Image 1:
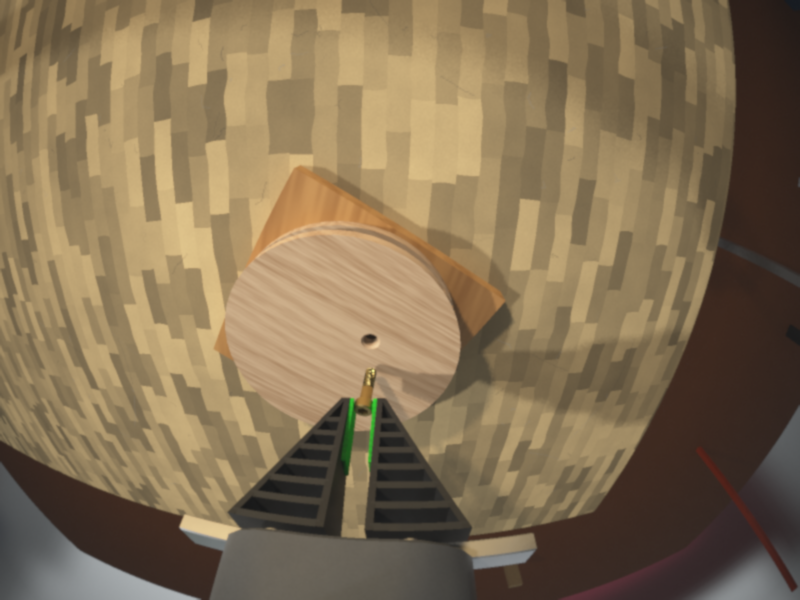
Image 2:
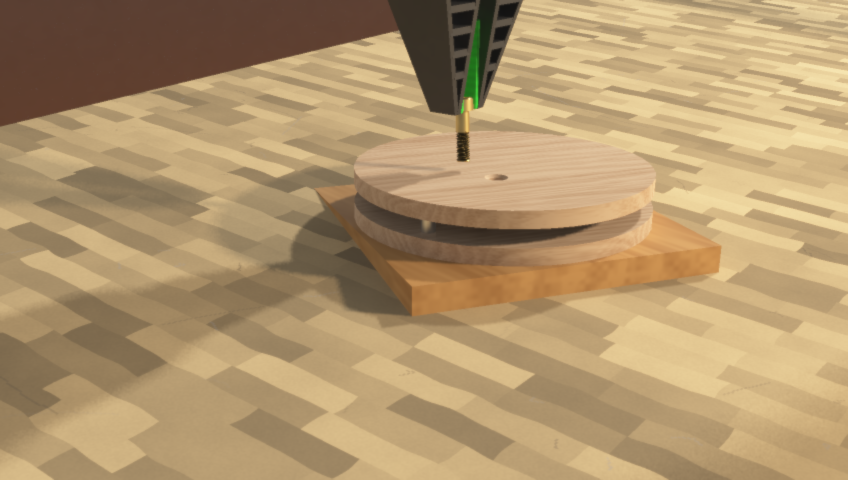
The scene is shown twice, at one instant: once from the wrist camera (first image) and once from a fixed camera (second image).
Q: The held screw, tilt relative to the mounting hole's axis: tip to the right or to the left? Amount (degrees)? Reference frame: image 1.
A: Right, 4.2°
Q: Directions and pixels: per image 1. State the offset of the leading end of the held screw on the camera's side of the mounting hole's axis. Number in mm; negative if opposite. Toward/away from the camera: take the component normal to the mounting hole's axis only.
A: -13.6
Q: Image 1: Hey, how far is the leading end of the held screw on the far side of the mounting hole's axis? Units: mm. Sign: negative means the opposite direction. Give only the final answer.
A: 13.6
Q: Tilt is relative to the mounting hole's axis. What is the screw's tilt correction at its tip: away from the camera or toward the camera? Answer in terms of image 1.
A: The tip needs 7.2° away from the camera.
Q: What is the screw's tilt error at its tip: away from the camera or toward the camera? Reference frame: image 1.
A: The tip is off by 7.2° toward the camera.
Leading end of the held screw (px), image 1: (371, 371)
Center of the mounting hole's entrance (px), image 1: (370, 341)
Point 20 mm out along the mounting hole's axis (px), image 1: (366, 372)
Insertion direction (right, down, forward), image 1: [0.00, -0.46, 0.89]
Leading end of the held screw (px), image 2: (463, 161)
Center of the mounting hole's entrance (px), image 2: (496, 177)
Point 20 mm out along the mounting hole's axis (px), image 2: (498, 120)
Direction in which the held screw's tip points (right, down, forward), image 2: [0.03, 0.98, 0.19]
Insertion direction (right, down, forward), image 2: [-0.01, 0.94, 0.33]
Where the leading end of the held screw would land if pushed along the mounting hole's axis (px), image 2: (463, 170)
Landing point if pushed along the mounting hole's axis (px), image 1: (371, 366)
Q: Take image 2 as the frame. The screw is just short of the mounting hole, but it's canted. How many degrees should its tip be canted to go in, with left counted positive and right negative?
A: +2.7°
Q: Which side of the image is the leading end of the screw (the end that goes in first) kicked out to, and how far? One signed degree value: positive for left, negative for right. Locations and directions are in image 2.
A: -2.7°
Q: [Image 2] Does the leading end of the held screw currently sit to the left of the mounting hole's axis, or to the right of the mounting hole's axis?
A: Left
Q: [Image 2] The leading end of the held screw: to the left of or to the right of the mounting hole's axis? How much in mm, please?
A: Left, 11.6 mm
